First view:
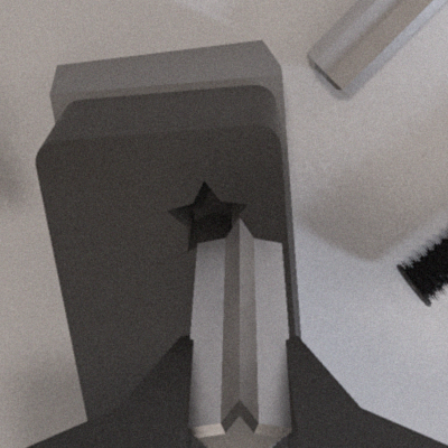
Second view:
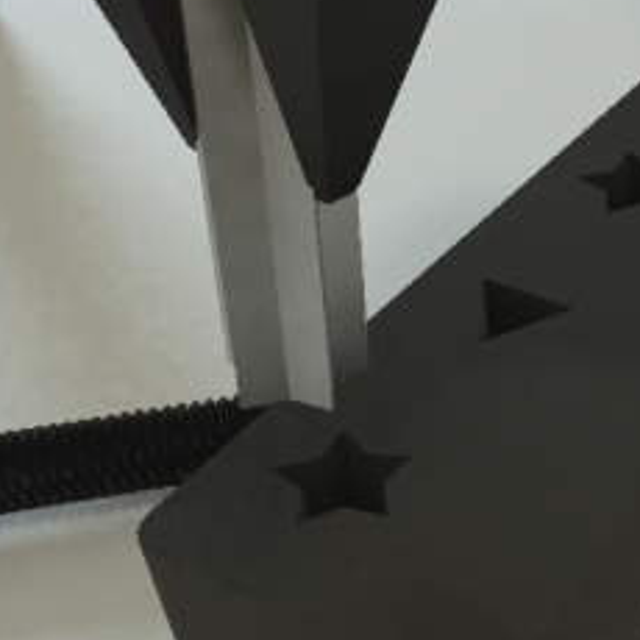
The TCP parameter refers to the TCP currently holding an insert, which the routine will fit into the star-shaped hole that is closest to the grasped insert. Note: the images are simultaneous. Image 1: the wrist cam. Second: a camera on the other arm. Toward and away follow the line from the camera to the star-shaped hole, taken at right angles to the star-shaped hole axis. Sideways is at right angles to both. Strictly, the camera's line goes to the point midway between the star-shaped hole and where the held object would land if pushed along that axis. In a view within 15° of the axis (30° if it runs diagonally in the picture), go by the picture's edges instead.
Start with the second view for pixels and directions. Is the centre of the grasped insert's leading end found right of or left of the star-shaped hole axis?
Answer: Left

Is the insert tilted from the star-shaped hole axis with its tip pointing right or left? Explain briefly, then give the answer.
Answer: Tip at [296, 383]
30 mm back along its center line: [270, 148]
If it were straight, that would be at [247, 160]
The difference has a component of 26.0 px right
At about 10.08 px/mm, that's 26.0 / 10.08 = 2.6 mm
Its back end leans asin(2.6 / 30) = 5° that way, so its tip points left
Final answer: Left

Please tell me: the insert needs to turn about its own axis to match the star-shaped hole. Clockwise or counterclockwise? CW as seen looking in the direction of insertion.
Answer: Counterclockwise

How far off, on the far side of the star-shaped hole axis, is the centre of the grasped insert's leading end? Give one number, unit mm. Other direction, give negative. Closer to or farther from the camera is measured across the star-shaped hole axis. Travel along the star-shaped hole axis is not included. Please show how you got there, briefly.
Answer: The second view: tip at [296, 383], star-shaped hole at [343, 478]
The first view: tip at [239, 251], star-shaped hole at [208, 219]
Let g be the gap along the axis, d the offset away from the second view's camera, and s the offset to the right in the second view
s ≈ -2.9 mm
In the second view it looks 12.2 mm out along the axis: 0.73 g + 0.68 d + 0.01 s = 12.2
In the first view it looks 6.7 mm across the axis (right is positive): 0.83 d - 0.56 s = 6.7
Solving: g = 11.1 mm, d = 6.1 mm
Final answer: +6.1

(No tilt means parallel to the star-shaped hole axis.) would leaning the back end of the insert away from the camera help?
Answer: no

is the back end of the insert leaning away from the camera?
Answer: yes

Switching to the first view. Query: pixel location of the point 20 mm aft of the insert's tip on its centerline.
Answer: [239, 316]

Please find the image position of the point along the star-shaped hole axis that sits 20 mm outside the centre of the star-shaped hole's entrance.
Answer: [204, 266]

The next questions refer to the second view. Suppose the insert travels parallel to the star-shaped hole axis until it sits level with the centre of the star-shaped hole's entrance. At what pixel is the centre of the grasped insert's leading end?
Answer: [311, 450]

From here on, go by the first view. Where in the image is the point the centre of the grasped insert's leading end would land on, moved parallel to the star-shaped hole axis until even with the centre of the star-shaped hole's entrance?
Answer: [240, 226]
